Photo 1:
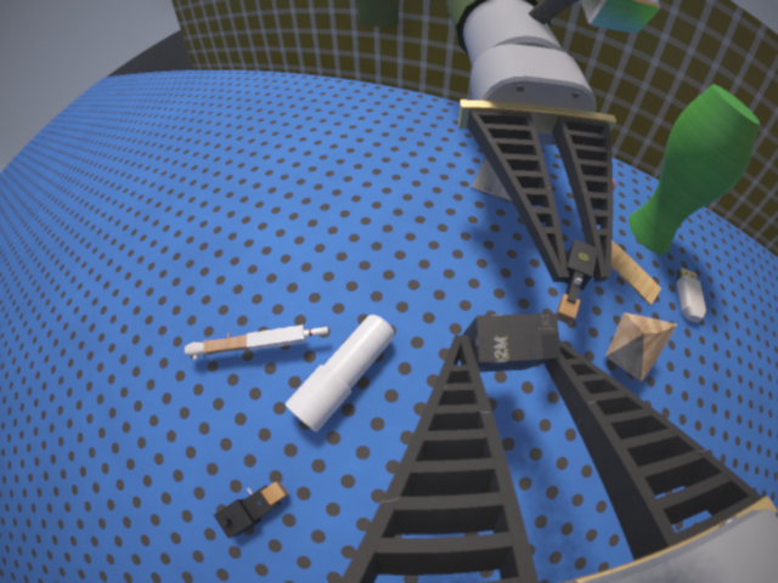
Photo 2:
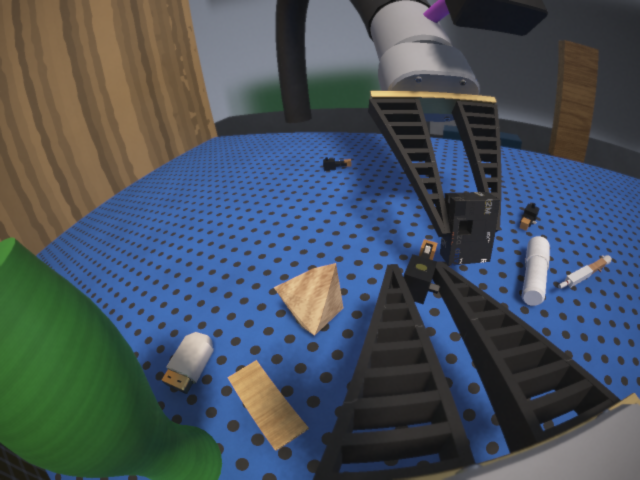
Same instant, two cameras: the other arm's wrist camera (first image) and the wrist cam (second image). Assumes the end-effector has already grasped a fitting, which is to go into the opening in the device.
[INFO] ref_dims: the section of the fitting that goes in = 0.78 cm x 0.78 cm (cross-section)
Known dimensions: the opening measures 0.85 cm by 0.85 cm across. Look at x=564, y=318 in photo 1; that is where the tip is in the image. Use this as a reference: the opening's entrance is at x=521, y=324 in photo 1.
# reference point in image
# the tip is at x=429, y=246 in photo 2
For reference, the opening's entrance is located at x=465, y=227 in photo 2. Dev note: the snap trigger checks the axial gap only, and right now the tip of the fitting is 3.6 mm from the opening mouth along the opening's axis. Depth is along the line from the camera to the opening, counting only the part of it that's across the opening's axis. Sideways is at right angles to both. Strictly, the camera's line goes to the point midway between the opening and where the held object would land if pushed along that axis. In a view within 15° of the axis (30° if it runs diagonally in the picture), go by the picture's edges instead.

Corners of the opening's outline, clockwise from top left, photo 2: x=459, y=221, x=472, y=220, x=471, y=234, x=458, y=235
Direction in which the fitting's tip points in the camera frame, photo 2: [0.48, -0.49, 0.73]
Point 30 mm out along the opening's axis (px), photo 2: x=490, y=251

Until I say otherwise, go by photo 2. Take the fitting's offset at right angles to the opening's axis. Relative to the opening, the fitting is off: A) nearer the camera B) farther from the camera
A
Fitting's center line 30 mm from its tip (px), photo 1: x=579, y=264
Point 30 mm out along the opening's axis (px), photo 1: x=513, y=253

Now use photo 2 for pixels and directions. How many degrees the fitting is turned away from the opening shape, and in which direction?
8° clockwise

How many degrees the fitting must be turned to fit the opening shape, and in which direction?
8° counterclockwise

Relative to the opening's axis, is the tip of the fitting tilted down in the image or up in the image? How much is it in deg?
Up, 24°
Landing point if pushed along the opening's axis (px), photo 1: x=565, y=326
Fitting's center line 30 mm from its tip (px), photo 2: x=417, y=279
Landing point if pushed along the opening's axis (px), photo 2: x=427, y=243

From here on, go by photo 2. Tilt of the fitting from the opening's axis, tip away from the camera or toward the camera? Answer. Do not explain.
Away

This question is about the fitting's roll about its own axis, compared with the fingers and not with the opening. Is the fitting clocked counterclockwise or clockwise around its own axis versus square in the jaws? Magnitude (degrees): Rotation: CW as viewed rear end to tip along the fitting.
Clockwise, 5°

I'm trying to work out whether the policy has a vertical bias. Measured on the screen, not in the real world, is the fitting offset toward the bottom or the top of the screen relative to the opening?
Bottom

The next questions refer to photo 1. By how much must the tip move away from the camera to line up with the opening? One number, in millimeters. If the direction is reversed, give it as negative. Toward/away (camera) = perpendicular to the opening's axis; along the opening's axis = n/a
-16.7

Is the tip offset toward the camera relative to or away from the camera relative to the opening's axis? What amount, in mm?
Away, 16.7 mm
